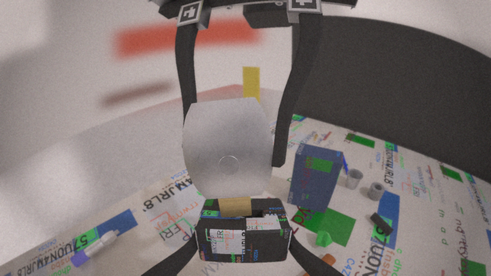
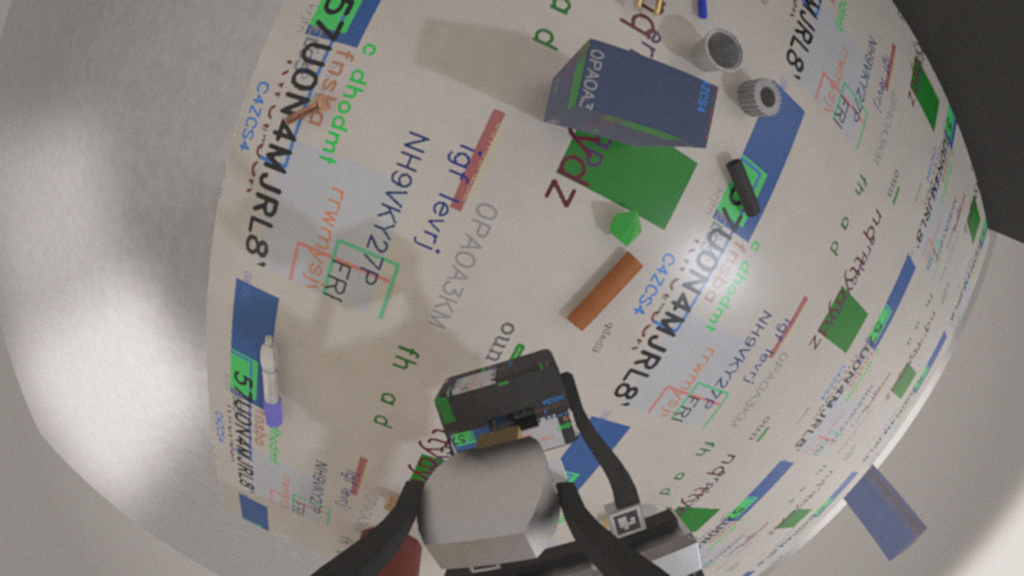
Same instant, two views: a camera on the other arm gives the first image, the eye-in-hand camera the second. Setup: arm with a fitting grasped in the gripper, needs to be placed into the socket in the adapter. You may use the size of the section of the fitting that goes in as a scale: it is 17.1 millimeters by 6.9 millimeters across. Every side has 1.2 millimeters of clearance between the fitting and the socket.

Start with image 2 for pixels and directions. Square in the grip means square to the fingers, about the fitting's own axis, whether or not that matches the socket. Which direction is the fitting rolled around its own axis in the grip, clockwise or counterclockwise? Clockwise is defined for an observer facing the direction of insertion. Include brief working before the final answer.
Across its tip, its midline runs from (483, 441) to (520, 432)
Square in the fingers, that would run from (481, 435) to (521, 438)
So it's rolled about 21° counterclockwise
Answer: Counterclockwise
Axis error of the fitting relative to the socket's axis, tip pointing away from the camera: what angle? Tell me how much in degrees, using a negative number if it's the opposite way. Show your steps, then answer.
Tip at (501, 436)
50 mm back along its center line: (485, 522)
If it were straight, that would be at (496, 511)
The difference has a component of 12.1 px farther from the camera
At about 2.53 px/mm, that's 12.1 / 2.53 = 4.8 mm
Its tail end leans asin(4.8 / 50) = 6° that way, so its tip points closer to the camera
Answer: -6
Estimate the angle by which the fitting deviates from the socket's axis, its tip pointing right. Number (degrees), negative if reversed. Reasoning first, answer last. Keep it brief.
Tip at (501, 436)
50 mm back along its center line: (485, 522)
If it were straight, that would be at (496, 511)
The difference has a component of 10.7 px left
At about 3.47 px/mm, that's 10.7 / 3.47 = 3.1 mm
Its tail end leans asin(3.1 / 50) = 4° that way, so its tip points right
Answer: +4
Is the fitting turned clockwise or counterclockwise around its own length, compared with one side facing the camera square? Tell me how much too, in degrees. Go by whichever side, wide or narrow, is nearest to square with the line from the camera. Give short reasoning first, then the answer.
Across its tip, its midline runs from (483, 441) to (520, 432)
Square to the camera, that would run from (482, 433) to (521, 440)
So it's rolled about 28° counterclockwise
Answer: Counterclockwise, 28°
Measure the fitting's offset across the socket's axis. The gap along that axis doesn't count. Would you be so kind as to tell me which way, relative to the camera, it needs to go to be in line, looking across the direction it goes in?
Toward the camera
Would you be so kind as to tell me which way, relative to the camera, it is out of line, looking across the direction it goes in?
Away from the camera
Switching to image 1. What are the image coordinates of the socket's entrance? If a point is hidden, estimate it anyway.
(247, 213)
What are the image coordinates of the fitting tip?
(236, 213)
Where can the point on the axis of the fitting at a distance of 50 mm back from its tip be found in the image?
(226, 126)
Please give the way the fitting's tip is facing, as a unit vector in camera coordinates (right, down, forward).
[0.08, 0.97, 0.23]
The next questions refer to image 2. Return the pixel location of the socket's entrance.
(513, 423)
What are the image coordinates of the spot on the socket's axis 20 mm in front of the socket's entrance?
(513, 445)
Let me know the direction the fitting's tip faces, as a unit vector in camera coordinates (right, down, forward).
[0.07, -0.16, 0.99]
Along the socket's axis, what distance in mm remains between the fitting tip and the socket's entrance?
2.4 mm
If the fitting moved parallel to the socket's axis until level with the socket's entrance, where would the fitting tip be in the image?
(501, 434)
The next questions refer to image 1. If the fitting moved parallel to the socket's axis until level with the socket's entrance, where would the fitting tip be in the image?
(236, 216)
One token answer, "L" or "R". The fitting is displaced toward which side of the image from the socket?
L
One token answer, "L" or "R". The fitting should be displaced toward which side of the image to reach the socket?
R
